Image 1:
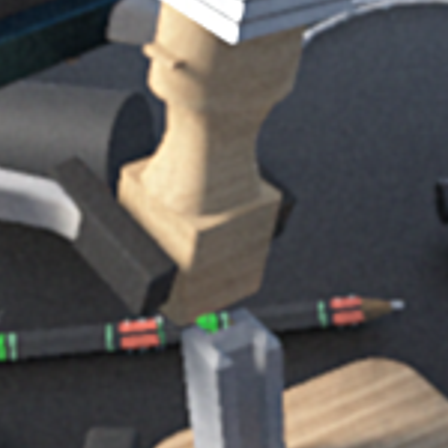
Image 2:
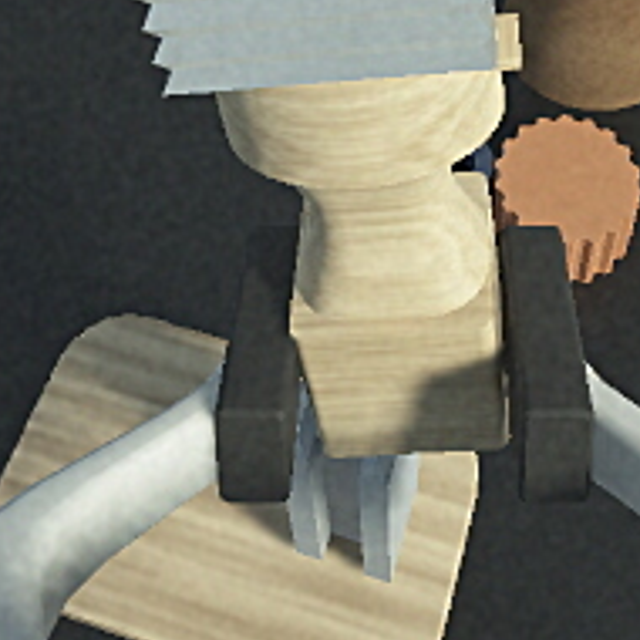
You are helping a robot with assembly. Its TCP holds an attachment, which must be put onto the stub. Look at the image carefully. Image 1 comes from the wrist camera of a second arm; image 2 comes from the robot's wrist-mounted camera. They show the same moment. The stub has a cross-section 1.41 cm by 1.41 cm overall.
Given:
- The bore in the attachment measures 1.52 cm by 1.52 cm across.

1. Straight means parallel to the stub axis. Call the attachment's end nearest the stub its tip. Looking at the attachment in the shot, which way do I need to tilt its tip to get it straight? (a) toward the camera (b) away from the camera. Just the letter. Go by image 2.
b
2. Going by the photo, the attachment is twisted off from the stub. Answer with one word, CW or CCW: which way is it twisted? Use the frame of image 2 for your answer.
CCW
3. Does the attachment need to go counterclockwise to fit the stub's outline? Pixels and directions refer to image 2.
No
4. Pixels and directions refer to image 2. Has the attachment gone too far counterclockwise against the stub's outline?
Yes
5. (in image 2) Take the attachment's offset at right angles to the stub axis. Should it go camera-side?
No.
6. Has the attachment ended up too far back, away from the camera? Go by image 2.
No
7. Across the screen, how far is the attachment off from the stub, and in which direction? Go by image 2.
8 mm to the right
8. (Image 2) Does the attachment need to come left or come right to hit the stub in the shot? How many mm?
Left, 8 mm
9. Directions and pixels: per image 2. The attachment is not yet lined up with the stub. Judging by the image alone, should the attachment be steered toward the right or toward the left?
Toward the left
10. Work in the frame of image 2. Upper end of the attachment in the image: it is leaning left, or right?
left
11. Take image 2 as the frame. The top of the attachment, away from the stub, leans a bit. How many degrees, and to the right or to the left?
7° to the left
